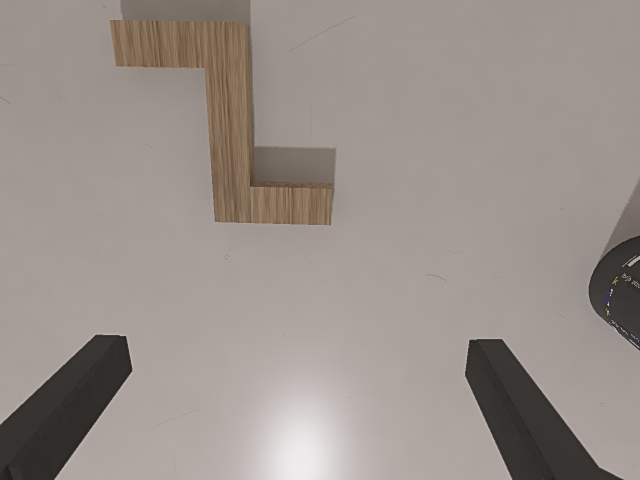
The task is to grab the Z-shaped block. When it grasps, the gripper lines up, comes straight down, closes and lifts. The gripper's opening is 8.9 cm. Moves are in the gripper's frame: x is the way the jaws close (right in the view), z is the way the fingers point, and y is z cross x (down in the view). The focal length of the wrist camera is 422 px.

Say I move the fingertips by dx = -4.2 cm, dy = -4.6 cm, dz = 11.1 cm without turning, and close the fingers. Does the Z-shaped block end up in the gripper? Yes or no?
Yes

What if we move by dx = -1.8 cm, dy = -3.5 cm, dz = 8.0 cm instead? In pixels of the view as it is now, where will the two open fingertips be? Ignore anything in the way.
[162, 170] and [374, 169]

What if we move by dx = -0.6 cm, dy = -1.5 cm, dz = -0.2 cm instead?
[95, 304] and [452, 307]

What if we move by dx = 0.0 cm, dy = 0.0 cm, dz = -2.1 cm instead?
[87, 408] and [495, 415]

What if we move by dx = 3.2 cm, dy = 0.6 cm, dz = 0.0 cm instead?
[249, 370] and [585, 375]

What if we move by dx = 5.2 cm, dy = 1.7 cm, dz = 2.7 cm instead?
[327, 350] and [596, 353]

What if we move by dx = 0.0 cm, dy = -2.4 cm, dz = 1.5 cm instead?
[141, 247] and [459, 248]

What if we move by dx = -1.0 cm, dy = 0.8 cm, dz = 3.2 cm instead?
[148, 318] and [407, 321]
